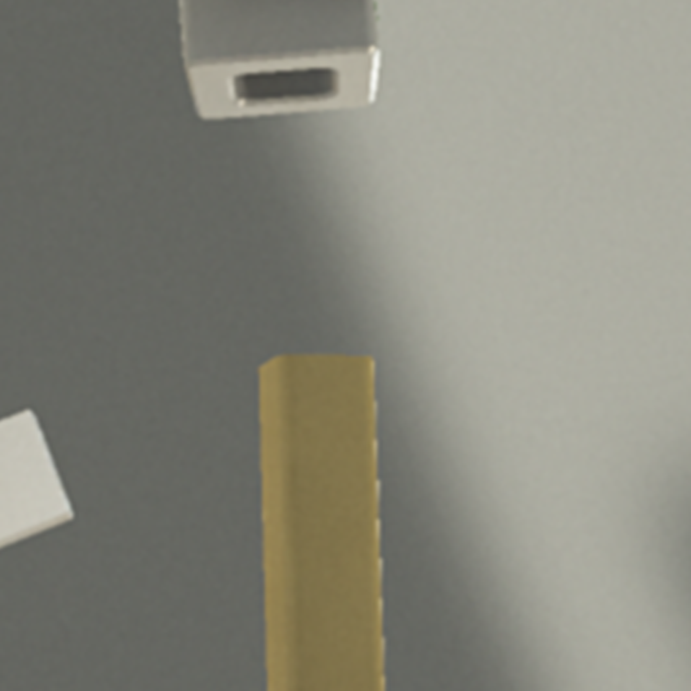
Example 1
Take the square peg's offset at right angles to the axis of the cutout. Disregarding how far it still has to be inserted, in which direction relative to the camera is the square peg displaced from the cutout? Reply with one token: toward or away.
toward
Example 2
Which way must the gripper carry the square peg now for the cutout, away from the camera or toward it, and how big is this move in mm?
Away from the camera, 3.6 mm.
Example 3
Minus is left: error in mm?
0.8 mm
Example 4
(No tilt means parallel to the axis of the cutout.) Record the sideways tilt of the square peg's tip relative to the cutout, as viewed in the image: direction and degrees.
Right, 2.9°
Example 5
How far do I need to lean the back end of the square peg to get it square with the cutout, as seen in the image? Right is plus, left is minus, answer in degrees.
2.9°
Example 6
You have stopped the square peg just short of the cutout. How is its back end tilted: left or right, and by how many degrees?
Left, 2.9°
